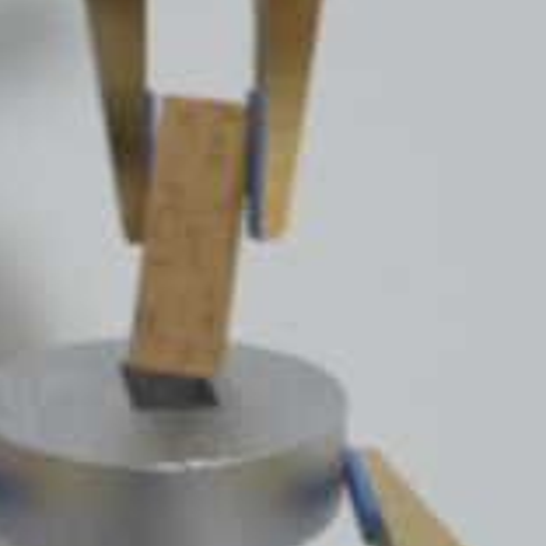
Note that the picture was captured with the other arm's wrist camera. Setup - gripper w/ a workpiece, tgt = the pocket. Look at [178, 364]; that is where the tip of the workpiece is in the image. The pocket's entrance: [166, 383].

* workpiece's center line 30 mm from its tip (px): [203, 167]
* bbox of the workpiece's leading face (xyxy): [126, 352, 223, 378]
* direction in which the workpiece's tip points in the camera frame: [-0.13, 0.99, 0.07]
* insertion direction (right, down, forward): [0.00, 0.96, 0.27]
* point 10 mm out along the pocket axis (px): [166, 320]
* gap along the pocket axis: 3.7 mm
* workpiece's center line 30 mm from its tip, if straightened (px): [178, 168]
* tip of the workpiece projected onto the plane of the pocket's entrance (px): [178, 387]
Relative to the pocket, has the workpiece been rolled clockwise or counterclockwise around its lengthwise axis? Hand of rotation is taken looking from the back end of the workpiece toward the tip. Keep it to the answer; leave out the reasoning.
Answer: clockwise
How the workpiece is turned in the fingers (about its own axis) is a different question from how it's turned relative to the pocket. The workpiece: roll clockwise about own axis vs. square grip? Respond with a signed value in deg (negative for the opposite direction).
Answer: +16.7
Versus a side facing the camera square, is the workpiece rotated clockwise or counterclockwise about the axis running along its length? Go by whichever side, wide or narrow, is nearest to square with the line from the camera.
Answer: clockwise
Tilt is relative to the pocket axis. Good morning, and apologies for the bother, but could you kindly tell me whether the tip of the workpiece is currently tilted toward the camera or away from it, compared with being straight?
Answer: Toward
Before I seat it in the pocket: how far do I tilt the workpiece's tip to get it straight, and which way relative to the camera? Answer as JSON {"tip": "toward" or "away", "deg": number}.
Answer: {"tip": "away", "deg": 11.4}
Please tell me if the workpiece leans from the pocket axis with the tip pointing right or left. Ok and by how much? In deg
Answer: left, 7.4°
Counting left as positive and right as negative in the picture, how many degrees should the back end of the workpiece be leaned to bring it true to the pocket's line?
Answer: 7.4°
